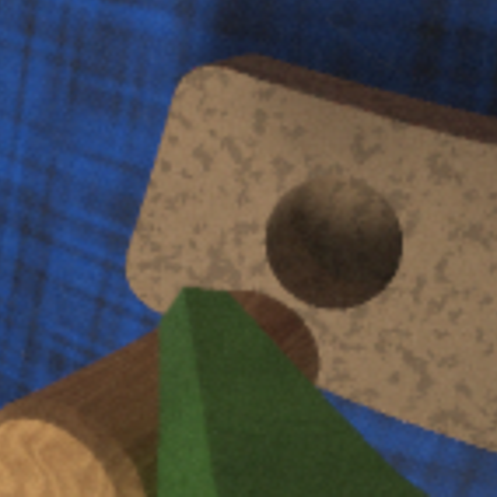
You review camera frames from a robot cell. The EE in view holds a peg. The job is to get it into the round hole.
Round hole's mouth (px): (331, 244)
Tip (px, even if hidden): (252, 353)
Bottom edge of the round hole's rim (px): (328, 309)
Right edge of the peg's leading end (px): (312, 362)
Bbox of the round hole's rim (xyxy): [265, 175, 402, 309]
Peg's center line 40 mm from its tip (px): (81, 469)
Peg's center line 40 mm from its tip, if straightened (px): (81, 469)
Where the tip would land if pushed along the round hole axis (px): (349, 272)
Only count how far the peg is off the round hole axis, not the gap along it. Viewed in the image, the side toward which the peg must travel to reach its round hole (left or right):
Left
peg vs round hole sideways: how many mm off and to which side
3.8 mm, right
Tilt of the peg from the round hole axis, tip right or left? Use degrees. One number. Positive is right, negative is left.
0
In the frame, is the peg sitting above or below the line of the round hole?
Below
